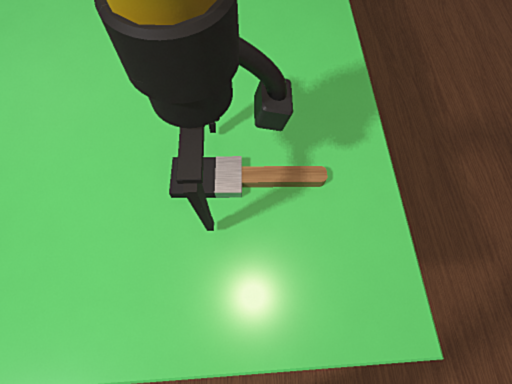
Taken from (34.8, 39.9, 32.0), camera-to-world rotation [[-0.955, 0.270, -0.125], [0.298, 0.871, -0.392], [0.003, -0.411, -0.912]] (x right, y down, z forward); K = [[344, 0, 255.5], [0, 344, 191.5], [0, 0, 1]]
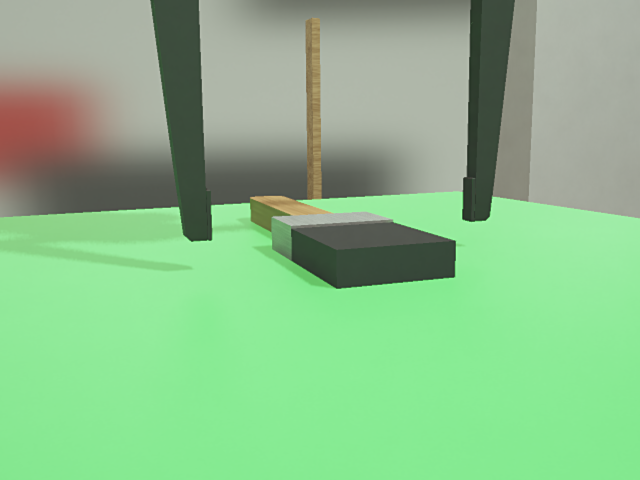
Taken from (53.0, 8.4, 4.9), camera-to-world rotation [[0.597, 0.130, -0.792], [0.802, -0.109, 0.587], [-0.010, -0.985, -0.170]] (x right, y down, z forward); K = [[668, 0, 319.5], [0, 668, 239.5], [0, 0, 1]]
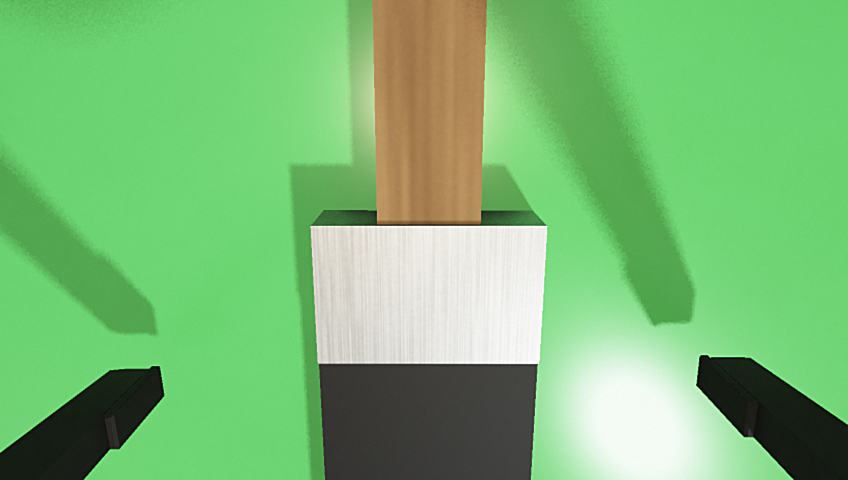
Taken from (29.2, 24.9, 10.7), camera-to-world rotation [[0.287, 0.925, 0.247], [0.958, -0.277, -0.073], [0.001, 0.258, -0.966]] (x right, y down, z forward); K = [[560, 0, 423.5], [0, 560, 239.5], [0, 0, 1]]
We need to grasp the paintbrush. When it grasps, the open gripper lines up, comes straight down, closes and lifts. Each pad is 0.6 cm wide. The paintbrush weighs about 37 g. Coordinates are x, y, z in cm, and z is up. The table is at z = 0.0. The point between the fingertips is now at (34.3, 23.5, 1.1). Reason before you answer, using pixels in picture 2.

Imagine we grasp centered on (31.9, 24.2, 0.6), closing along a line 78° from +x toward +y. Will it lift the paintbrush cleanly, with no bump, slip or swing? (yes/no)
Open fingertips: (200, 243) and (431, 224)
Their height above the table: 0.6 cm
Way in: clear.
The fingers overlap it by 0.7 cm from their tips.
Width at the pads: 4.0 cm
Once gripped, the pads press on it about 5° from head-on.
Weight: about 37 g
Center of mass: (323, 232), 0.1 cm horizontally from the middle of where it's gripped
The pads can hold that.
Answer: yes
